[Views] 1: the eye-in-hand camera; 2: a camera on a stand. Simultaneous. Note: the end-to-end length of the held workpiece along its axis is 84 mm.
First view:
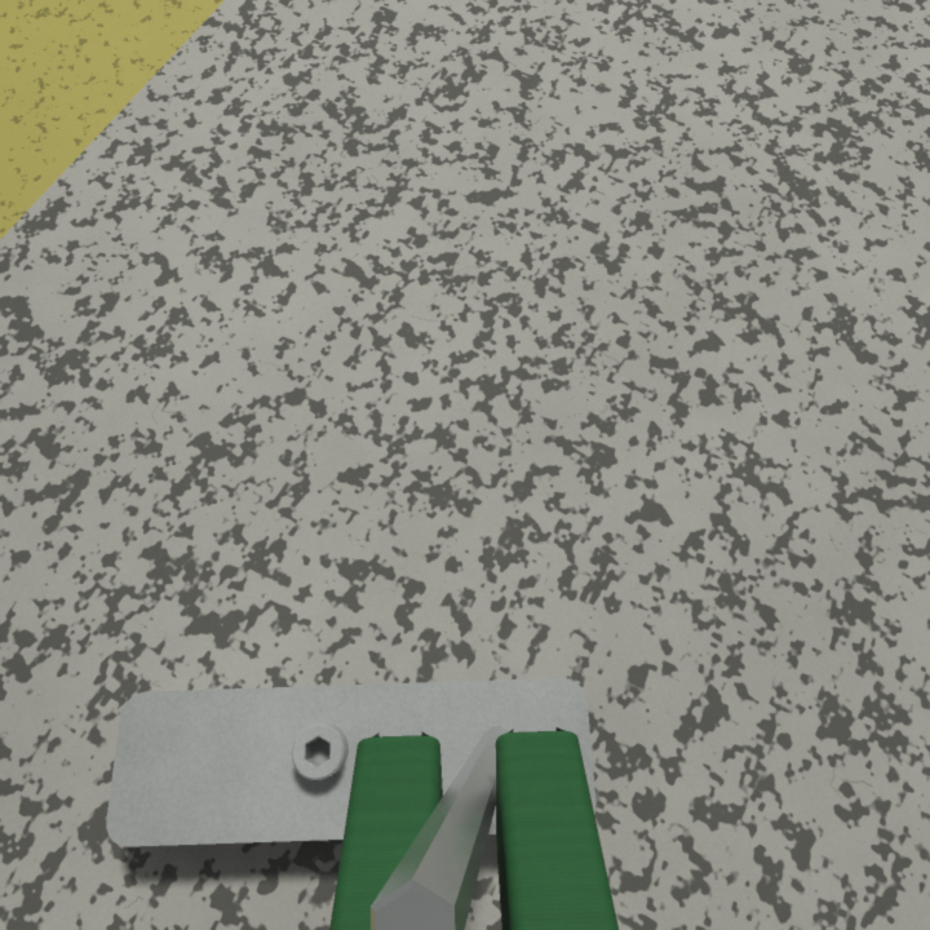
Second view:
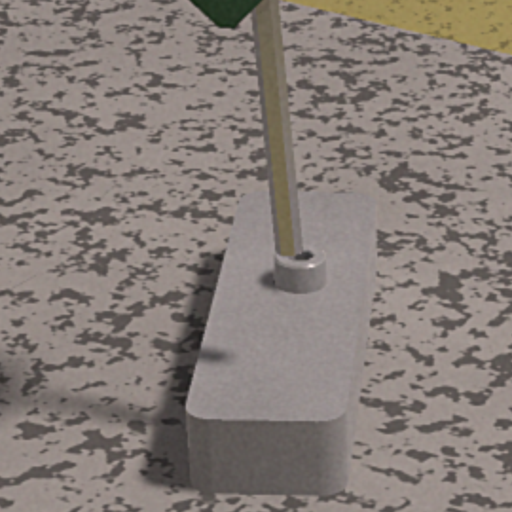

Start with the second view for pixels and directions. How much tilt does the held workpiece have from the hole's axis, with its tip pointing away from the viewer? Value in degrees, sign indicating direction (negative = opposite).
-6
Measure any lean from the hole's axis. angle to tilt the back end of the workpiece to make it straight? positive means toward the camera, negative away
+6°
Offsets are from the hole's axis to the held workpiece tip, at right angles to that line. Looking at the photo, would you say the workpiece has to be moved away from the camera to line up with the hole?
Yes
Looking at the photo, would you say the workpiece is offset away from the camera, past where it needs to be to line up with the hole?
No
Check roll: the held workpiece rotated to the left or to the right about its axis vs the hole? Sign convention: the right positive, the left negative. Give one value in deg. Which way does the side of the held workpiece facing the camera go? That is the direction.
0
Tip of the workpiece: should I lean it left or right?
Left.
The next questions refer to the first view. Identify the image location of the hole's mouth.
(317, 751)
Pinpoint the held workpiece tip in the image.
(497, 739)
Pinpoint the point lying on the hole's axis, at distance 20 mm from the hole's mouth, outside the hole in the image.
(291, 757)
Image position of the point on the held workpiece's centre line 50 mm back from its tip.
(471, 798)
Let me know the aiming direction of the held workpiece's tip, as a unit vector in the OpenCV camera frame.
[0.09, 0.27, 0.96]
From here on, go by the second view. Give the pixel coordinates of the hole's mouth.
(300, 255)
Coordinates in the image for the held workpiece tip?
(289, 253)
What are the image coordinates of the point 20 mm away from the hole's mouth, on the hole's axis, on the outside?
(296, 154)
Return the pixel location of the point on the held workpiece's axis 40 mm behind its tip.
(266, 21)
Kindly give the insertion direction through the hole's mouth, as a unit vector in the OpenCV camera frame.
[-0.02, 0.86, 0.50]
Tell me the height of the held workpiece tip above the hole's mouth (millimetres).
16.4 mm
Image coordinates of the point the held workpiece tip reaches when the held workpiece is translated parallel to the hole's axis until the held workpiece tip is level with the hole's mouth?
(292, 338)
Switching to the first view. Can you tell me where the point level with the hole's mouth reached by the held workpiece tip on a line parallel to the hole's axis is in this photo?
(494, 736)
